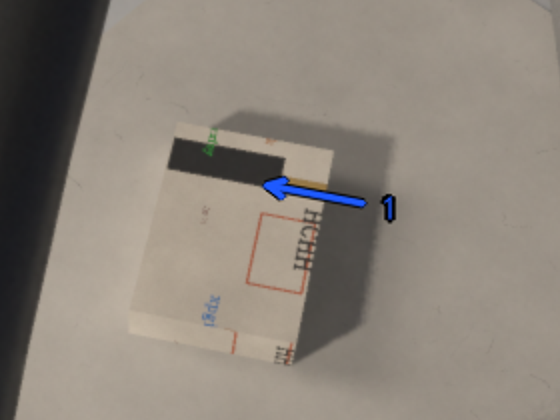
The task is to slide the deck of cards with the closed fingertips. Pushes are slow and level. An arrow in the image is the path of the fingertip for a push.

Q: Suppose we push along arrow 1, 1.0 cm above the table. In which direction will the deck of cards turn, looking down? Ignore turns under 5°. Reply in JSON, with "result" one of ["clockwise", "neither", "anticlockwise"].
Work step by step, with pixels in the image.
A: The push goes from (362, 203) to (267, 185).
In the image, it goes mostly left.
The center of mass is at (232, 240).
The push's line passes above the center of mass.
Pushing left, above the center of mass, turns it counterclockwise.
Answer: {"result": "anticlockwise"}
